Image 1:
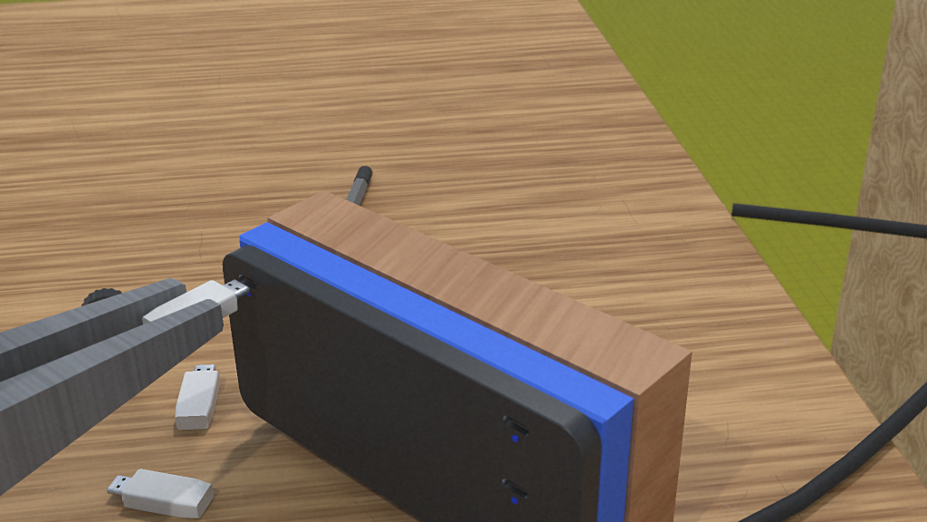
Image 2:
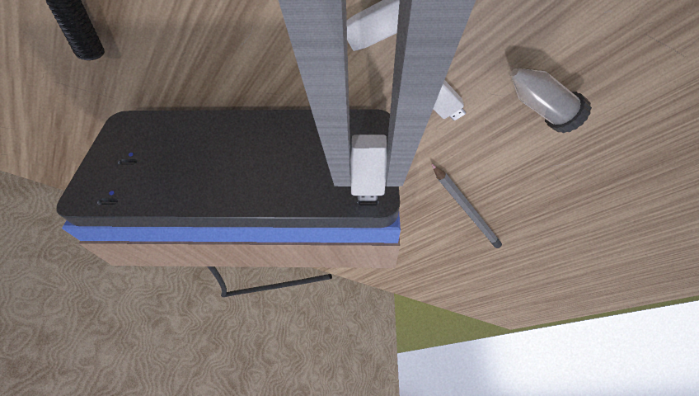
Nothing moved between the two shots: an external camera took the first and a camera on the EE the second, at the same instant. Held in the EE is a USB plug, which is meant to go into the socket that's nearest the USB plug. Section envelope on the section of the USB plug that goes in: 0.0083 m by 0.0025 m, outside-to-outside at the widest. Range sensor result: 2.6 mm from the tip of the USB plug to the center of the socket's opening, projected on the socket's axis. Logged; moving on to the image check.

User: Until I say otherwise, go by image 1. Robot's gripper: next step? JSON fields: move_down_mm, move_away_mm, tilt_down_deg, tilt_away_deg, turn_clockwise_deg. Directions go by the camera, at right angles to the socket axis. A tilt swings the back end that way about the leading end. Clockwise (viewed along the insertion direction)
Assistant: {"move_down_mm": -0.3, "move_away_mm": 0.2, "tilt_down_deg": 0, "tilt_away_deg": 0, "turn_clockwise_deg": 0}

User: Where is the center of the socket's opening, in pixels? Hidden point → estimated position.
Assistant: (247, 281)

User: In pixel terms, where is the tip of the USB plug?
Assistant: (242, 285)

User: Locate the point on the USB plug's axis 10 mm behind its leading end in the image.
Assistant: (217, 298)

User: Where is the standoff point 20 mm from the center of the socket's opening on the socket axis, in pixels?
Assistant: (198, 307)

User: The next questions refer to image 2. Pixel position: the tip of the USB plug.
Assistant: (367, 198)

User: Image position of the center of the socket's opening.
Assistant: (368, 202)

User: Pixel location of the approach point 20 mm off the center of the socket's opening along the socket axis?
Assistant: (369, 173)

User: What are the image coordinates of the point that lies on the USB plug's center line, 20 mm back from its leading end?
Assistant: (368, 168)

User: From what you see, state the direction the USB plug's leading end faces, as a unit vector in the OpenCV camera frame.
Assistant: [0.03, 0.56, 0.83]

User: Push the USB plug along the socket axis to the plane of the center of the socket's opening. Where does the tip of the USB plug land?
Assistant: (367, 202)

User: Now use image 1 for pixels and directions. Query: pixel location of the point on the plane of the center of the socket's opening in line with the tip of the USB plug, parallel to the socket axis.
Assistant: (248, 282)
